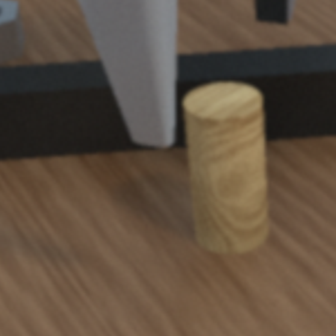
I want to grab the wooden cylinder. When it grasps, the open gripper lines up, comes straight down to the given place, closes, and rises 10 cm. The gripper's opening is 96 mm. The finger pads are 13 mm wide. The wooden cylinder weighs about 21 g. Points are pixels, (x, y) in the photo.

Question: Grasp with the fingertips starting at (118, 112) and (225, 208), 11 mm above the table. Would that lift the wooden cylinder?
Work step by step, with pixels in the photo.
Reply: Way in: a finger hits the wooden cylinder at (234, 96).
Answer: No.
